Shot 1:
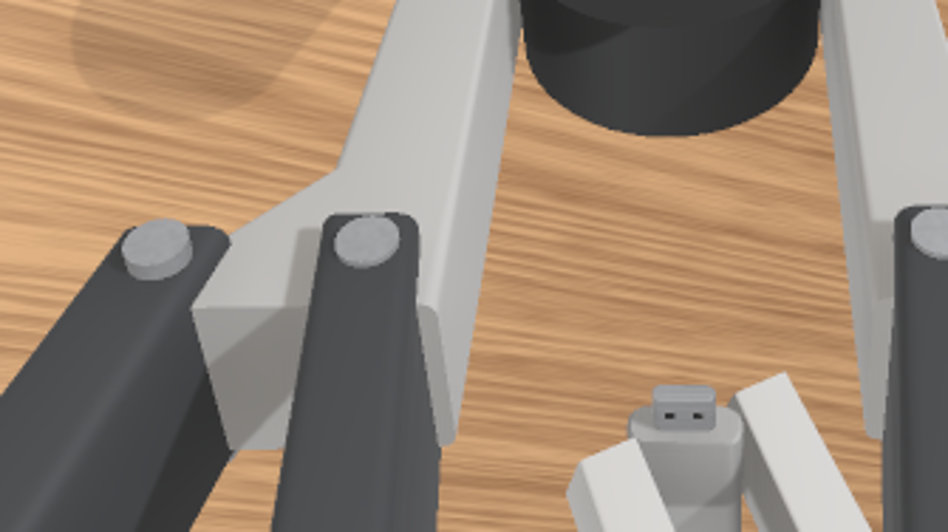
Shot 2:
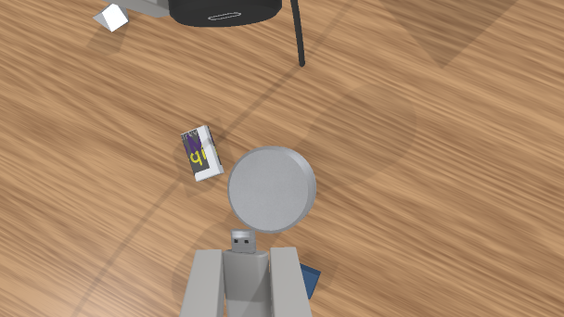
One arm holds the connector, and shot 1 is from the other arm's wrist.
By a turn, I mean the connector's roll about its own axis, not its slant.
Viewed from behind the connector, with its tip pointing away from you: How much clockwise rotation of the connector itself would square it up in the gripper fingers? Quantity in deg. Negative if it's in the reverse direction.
+29.2
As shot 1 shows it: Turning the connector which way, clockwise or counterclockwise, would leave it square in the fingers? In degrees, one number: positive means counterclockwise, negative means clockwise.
+29.2
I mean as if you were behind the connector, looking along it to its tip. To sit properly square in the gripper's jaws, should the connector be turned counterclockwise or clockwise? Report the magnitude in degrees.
clockwise, 29.2 degrees
